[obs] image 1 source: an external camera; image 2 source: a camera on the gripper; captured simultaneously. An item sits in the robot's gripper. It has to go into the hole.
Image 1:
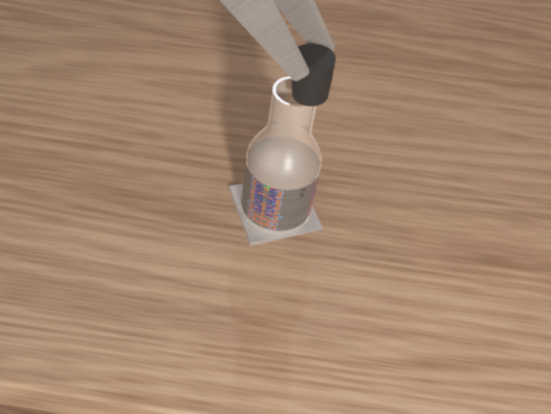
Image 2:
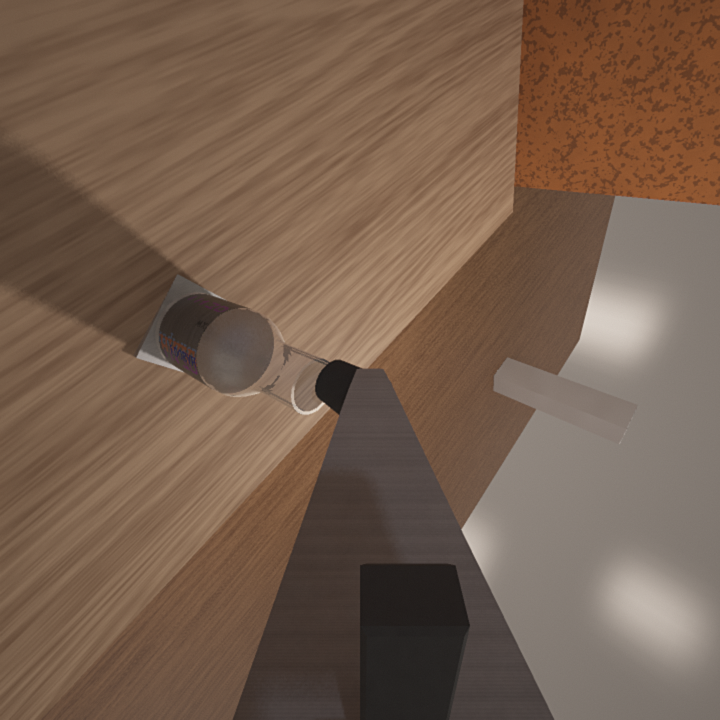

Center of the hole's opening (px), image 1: (295, 91)
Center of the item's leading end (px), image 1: (310, 94)
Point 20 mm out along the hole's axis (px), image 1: (300, 63)
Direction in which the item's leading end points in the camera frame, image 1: [-0.03, 0.64, 0.77]
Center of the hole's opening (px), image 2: (313, 386)
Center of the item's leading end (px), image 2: (331, 380)
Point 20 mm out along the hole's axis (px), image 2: (346, 402)
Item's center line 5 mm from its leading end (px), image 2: (339, 384)
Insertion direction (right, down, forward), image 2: [-0.77, -0.29, 0.57]
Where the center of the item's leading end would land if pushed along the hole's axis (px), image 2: (327, 378)
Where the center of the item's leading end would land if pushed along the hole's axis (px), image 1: (309, 97)
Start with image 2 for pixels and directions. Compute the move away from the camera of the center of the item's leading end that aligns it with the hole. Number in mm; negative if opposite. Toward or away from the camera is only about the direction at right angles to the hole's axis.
-6.7
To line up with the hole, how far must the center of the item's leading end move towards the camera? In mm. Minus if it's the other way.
6.7
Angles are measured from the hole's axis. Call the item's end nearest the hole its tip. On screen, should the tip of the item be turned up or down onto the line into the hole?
down
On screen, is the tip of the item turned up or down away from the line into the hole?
up
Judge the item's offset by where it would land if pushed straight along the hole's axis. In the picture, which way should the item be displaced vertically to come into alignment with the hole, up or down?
Down
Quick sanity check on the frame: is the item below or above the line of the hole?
Above
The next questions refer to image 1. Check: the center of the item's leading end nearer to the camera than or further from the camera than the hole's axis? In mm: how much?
Nearer, 3.4 mm
